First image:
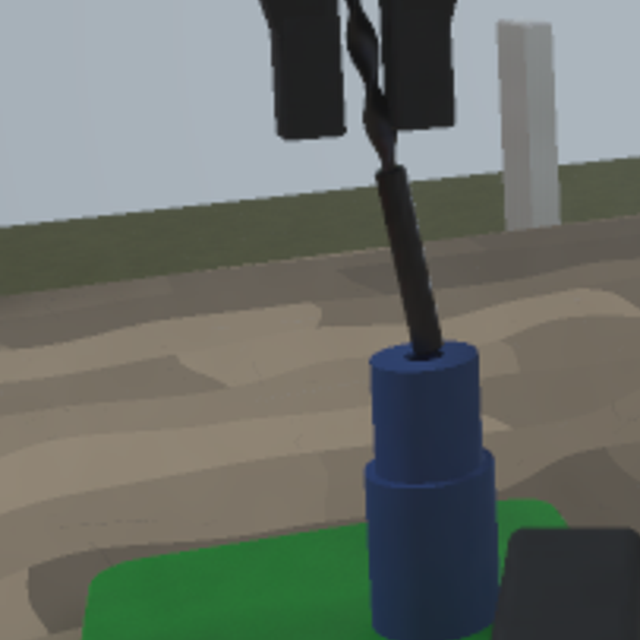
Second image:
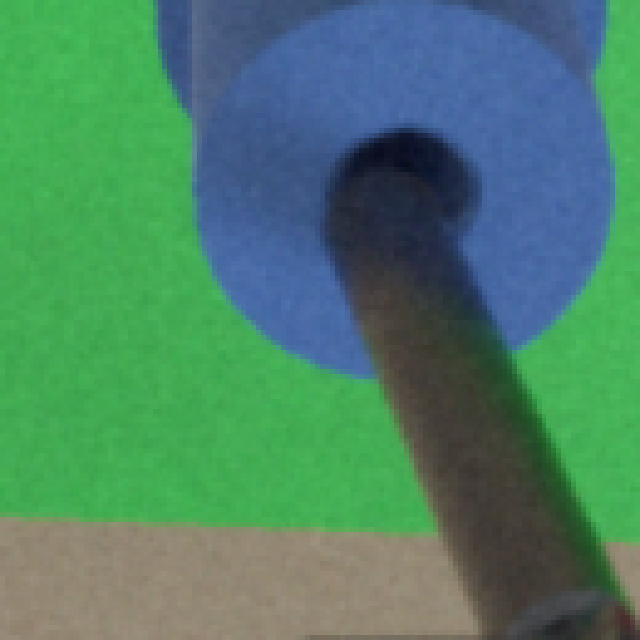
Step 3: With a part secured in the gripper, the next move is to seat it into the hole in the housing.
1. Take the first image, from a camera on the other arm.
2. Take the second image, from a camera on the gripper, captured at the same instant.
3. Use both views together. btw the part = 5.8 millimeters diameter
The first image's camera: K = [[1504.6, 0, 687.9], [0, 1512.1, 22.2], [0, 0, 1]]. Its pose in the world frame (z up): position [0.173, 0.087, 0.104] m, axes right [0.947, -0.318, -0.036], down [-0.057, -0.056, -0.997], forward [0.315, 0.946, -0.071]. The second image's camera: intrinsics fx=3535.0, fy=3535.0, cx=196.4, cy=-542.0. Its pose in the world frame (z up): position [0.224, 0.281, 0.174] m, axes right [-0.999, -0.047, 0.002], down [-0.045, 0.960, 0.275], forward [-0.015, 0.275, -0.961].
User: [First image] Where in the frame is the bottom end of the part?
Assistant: [429, 350]
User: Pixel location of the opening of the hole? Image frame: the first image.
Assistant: [424, 355]
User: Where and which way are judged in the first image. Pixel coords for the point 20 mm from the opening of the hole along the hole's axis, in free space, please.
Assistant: [418, 246]
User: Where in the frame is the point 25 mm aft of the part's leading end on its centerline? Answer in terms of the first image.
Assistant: [400, 218]
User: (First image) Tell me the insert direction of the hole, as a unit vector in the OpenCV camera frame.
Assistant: [0.04, 1.00, 0.07]
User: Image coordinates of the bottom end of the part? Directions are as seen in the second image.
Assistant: [379, 220]
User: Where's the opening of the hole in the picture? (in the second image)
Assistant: [404, 194]
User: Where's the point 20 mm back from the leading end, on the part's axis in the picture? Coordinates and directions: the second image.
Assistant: [482, 455]
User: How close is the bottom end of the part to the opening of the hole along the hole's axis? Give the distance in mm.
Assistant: 0.5 mm
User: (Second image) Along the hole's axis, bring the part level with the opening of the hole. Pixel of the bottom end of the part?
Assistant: [379, 215]
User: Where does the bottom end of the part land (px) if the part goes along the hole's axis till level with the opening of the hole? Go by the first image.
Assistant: [429, 353]
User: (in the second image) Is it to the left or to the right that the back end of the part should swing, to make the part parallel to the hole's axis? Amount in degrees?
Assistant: 9 degrees left
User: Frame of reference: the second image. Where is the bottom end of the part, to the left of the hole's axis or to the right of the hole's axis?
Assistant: Left
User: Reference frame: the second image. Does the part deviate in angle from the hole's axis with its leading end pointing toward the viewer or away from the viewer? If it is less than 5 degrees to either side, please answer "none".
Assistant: none
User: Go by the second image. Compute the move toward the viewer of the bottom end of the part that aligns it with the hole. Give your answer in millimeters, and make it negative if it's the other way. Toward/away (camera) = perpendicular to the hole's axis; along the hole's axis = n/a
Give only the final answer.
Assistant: 0.9
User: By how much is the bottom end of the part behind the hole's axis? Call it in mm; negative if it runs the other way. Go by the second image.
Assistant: 0.9
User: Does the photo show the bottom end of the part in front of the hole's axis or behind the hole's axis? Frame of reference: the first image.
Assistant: Behind
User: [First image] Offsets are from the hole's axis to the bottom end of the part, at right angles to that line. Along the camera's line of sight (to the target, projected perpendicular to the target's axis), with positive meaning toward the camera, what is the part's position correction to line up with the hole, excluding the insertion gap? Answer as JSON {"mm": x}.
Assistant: {"mm": 1.3}
